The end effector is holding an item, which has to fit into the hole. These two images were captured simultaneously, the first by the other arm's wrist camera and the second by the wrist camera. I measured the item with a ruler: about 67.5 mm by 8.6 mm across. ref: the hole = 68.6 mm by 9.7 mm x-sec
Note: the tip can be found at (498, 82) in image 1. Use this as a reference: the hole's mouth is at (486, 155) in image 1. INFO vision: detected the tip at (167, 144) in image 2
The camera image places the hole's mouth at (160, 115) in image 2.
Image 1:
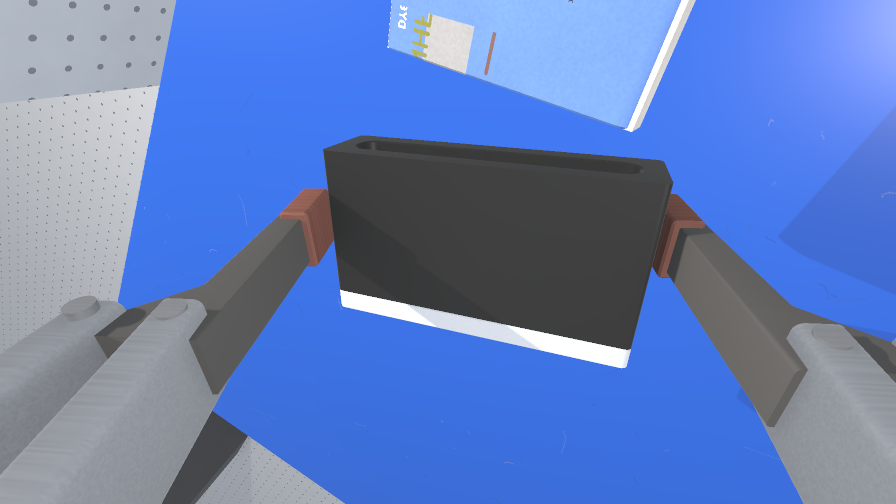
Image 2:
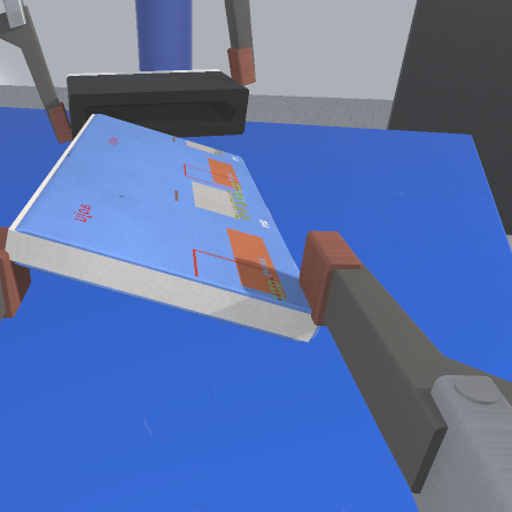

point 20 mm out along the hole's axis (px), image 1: (491, 63)
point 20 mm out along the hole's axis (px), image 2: (169, 128)
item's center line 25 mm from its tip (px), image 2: (167, 160)
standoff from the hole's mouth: 16 mm
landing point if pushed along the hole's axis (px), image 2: (160, 134)
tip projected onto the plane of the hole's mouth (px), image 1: (494, 147)
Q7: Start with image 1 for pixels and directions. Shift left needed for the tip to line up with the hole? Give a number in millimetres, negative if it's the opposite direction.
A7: +2
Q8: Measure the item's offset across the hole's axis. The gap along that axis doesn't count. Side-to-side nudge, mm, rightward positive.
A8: -2 mm
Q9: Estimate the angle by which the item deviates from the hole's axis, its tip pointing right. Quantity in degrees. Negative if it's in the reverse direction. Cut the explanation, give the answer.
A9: -10
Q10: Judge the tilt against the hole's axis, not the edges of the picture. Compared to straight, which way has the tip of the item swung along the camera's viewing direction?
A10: Away from the camera
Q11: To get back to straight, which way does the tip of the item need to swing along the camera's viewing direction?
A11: Toward the camera
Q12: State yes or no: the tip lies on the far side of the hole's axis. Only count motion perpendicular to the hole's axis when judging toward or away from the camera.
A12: yes
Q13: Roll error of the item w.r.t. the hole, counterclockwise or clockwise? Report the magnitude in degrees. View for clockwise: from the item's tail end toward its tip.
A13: 16° clockwise
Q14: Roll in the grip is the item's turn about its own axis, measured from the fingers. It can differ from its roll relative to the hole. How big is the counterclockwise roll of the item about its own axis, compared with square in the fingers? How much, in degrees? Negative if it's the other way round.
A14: -16
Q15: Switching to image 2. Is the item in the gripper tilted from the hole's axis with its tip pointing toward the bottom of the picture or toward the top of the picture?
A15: down
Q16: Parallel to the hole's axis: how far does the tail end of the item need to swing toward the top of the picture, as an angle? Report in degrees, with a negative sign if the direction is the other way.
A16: -4
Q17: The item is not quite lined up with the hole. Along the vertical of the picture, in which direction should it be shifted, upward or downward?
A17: Upward
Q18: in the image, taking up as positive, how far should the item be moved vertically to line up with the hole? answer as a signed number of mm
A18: +8 mm
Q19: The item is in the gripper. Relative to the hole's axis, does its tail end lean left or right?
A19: left
